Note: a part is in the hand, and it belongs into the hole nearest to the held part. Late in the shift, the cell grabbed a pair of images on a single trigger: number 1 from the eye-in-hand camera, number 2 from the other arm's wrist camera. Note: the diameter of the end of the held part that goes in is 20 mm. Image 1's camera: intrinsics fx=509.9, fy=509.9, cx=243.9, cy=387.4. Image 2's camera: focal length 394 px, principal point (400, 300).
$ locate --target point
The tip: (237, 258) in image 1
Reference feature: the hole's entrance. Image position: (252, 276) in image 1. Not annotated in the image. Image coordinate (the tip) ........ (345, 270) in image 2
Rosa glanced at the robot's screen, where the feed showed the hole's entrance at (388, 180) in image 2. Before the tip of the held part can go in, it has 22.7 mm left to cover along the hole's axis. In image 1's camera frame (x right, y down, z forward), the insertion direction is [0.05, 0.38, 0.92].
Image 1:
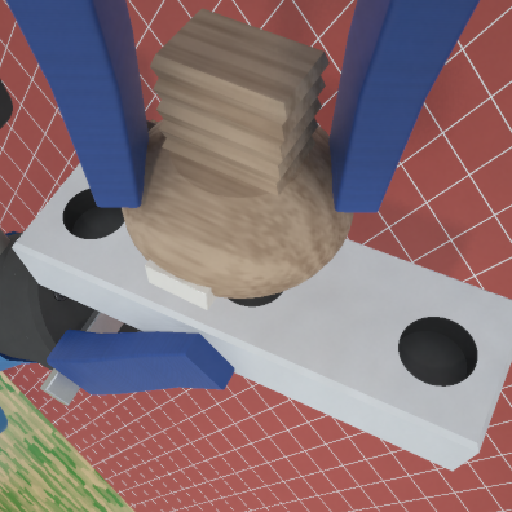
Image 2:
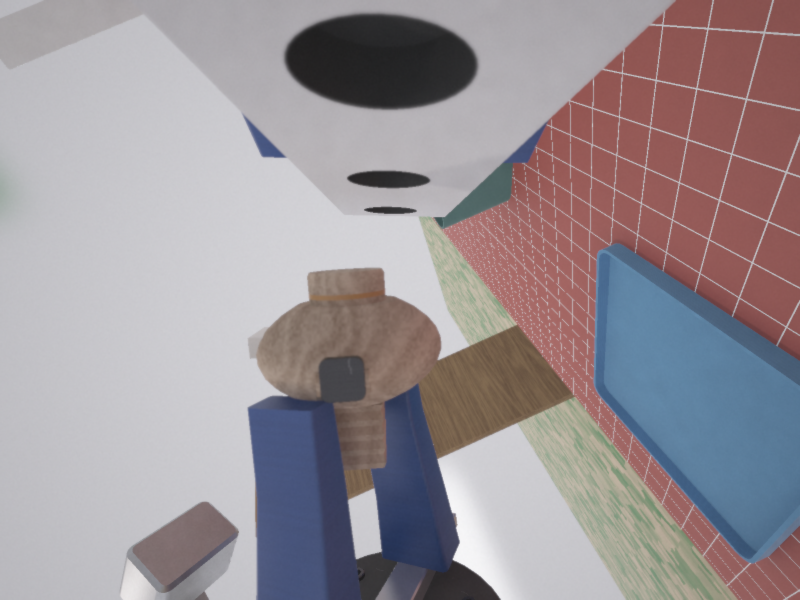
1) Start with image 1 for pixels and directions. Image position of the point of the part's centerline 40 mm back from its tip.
(239, 107)
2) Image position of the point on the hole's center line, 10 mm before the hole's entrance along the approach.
(251, 254)
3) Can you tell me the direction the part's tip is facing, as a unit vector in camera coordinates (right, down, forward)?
[-0.02, 0.42, 0.91]
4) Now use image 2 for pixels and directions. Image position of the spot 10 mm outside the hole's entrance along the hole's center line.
(388, 220)
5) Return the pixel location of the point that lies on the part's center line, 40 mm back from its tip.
(356, 416)
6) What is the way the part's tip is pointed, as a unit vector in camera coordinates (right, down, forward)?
[-0.06, -0.99, -0.13]
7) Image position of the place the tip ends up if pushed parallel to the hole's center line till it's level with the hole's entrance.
(346, 181)
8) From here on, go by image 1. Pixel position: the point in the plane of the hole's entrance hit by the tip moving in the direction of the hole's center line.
(242, 307)
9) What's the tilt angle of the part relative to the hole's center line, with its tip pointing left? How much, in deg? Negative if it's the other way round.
+4
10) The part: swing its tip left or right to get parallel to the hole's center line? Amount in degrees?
right, 4°
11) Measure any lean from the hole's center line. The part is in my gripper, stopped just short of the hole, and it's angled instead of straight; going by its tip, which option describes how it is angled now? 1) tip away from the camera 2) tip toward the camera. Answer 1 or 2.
2
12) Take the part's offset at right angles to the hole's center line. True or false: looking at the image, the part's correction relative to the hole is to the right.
True
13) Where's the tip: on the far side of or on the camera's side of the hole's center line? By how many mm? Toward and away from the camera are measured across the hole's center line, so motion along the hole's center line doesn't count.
camera's side, 10.5 mm
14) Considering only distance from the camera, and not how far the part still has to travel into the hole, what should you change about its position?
Move it farther from the camera
